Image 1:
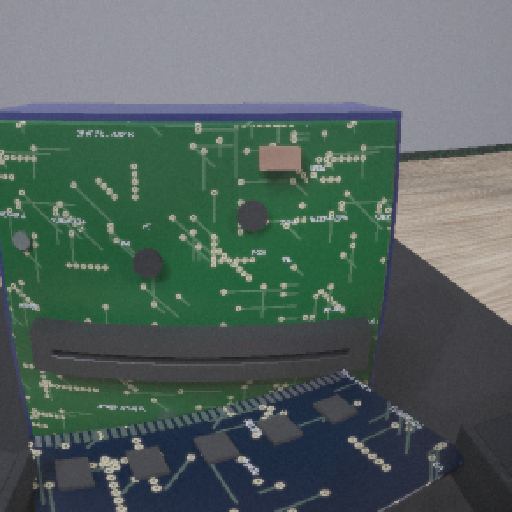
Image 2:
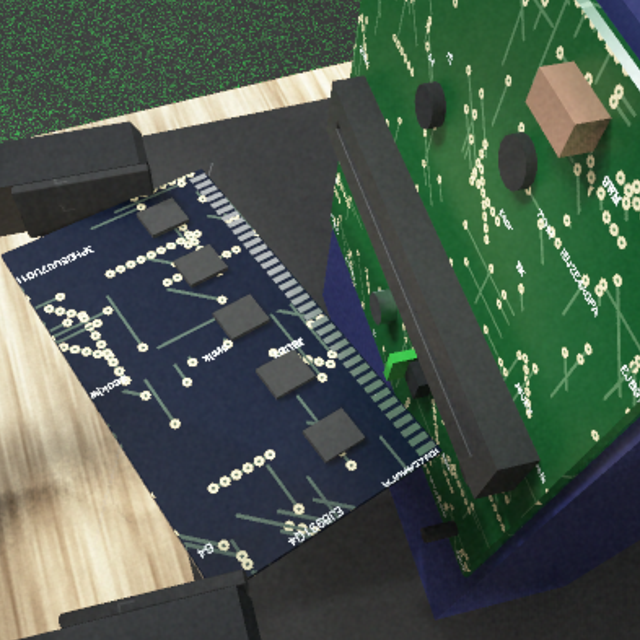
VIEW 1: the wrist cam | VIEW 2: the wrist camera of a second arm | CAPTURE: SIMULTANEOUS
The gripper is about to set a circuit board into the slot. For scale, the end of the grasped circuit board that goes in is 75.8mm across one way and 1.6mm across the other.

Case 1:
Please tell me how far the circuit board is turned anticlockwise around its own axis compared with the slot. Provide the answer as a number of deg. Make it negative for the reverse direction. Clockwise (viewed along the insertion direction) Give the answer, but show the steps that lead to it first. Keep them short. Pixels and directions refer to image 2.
Across its leading end, its midline runs from (206, 176) to (435, 444)
Matched to the slot, that would run from (206, 173) to (434, 446)
So it's rolled about 1° anticlockwise
=> 1
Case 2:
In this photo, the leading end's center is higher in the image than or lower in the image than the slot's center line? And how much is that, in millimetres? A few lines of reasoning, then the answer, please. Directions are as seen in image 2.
Leading end at (309, 296), slot at (395, 268)
Gap along the axis ≈ 16.4 mm
Pushed straight in, it lands at (392, 279)
Its miss has a component of 10.6 px toward the bottom of the picture
Scale that way ≈ 5.35 px/mm
Offset = 10.6 / 5.35 = 2.0 mm
=> 2.0 mm lower
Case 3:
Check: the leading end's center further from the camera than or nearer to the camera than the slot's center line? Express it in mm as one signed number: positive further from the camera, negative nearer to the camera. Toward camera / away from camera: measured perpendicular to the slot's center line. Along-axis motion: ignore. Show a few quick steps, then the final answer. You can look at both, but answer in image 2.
Image 2: leading end at (309, 296), slot at (395, 268)
Image 1: leading end at (200, 413), slot at (201, 361)
Let g be the gap along the axis, d the offset away from image 2's camera, and s the offset downward in image 2
s ≈ 2.0 mm
In image 2 it looks 16.6 mm out along the axis: 0.95 g + 0.32 d = 16.6
In image 1 it looks -0.1 mm across the axis (right is positive): -0.55 d + 0.83 s = -0.1
Solving: g = 16.4 mm, d = 3.2 mm
=> 3.2
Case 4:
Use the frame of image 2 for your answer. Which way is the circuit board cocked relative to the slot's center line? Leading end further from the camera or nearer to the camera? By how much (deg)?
14 degrees further
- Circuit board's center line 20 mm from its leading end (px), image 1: (237, 466)
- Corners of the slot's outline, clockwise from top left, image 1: (55, 350), (345, 349), (345, 356), (56, 356)
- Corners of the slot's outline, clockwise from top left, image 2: (338, 124), (471, 444), (467, 449), (337, 132)
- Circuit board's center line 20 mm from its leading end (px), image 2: (218, 343)
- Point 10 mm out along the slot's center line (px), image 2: (344, 278)
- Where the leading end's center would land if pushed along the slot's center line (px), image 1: (200, 373)
